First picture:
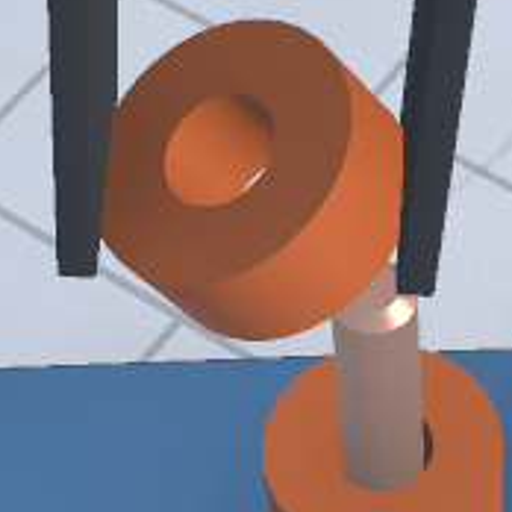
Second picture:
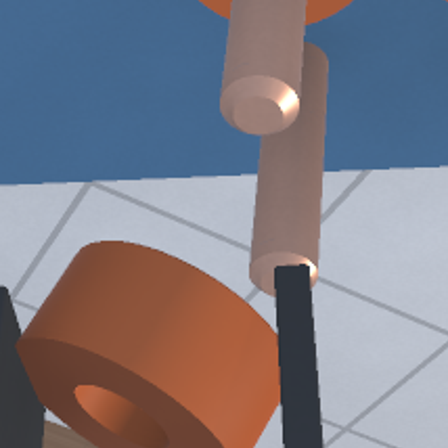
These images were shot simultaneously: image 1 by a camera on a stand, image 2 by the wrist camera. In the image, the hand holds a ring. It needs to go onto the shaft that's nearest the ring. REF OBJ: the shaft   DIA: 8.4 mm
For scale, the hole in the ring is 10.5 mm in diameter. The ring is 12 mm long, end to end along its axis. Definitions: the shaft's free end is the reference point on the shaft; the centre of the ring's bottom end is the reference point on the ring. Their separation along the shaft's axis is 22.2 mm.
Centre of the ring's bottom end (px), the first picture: (287, 209)
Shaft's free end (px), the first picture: (373, 287)
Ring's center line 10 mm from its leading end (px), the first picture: (231, 159)
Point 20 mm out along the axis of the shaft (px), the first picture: (365, 163)
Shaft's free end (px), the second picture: (258, 115)
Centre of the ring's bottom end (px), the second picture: (182, 320)
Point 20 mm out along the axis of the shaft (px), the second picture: (244, 259)
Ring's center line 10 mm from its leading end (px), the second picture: (132, 400)
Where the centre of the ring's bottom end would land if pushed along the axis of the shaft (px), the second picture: (202, 162)
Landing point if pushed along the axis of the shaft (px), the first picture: (300, 347)
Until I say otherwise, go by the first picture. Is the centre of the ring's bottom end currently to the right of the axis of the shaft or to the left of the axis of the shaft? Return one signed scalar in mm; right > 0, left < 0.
-7
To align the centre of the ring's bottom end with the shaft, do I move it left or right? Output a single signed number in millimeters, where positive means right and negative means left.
7
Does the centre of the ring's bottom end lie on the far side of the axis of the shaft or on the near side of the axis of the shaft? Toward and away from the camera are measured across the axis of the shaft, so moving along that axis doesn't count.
Near side
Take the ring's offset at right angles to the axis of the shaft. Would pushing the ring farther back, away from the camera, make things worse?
No
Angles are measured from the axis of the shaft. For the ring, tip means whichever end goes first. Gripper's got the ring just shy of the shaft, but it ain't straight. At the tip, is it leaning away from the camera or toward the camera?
Away
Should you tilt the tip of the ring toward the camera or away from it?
toward
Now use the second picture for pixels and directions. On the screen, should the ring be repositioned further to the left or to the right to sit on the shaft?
It should be repositioned further to the right.
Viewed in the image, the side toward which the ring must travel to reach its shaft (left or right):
Right
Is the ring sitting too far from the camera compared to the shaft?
Yes
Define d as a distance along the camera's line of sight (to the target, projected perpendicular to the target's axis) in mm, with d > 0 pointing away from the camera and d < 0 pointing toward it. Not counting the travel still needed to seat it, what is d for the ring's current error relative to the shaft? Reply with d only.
8
